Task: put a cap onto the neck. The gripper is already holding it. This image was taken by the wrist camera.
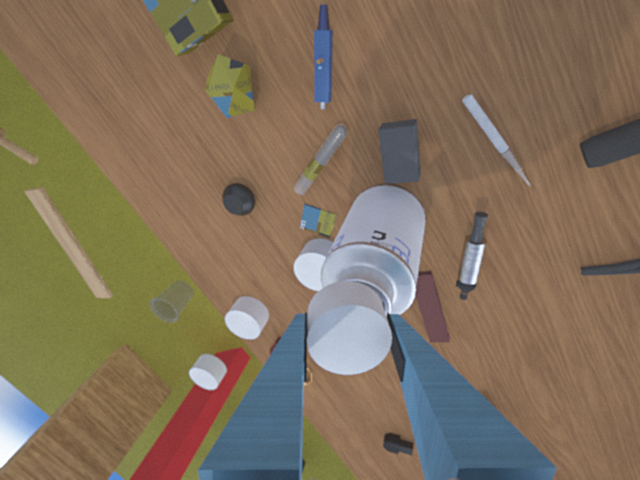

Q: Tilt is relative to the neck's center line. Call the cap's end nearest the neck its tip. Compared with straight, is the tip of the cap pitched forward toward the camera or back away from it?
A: The tip is pitched back away from the camera.
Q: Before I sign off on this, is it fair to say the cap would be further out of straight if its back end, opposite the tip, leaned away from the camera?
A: No
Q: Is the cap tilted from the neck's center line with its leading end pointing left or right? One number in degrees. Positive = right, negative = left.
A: -16.0
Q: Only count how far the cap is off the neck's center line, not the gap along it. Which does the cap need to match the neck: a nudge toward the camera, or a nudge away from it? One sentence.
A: It needs a nudge away from the camera.
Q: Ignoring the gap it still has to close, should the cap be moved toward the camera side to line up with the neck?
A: No
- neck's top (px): [359, 304]
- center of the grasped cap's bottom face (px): [345, 313]
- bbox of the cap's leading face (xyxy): [307, 280, 382, 344]
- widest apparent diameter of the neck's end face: 60 px
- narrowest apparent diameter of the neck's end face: 43 px
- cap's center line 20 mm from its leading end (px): [349, 338]
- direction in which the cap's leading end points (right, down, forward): [-0.02, -0.38, 0.93]
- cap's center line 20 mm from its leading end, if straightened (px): [334, 343]
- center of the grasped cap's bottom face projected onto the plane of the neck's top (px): [351, 297]
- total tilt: 21.5°
